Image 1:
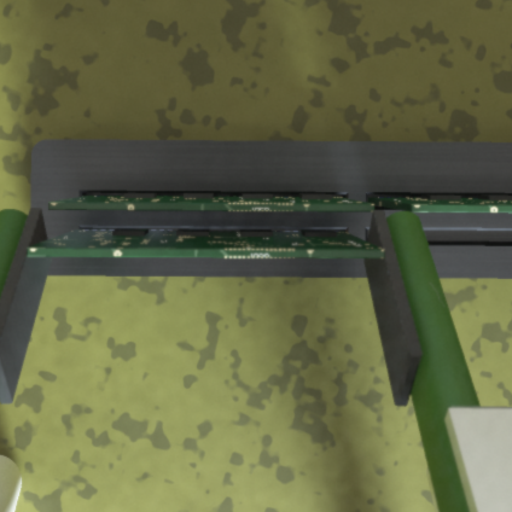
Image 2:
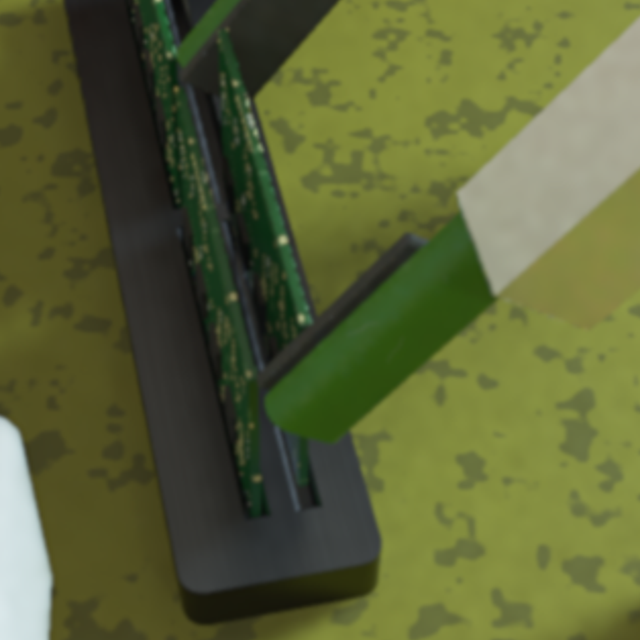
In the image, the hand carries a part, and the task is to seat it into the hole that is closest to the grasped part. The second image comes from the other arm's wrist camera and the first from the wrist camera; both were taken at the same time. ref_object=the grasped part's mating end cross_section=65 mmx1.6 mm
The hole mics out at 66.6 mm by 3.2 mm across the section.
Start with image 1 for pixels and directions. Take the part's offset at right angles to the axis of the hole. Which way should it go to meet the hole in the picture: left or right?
Right

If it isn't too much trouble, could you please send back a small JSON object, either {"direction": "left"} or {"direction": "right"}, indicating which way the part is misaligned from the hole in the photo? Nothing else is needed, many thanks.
{"direction": "left"}

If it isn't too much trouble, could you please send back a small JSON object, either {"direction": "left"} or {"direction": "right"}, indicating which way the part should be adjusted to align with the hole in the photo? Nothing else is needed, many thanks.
{"direction": "right"}

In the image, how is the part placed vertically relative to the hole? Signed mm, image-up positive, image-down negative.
+1 mm

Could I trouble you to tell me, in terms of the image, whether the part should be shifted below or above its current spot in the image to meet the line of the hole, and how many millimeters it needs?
Below, 1 mm

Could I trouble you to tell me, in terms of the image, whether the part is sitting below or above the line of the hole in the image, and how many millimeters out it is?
Above, 1 mm
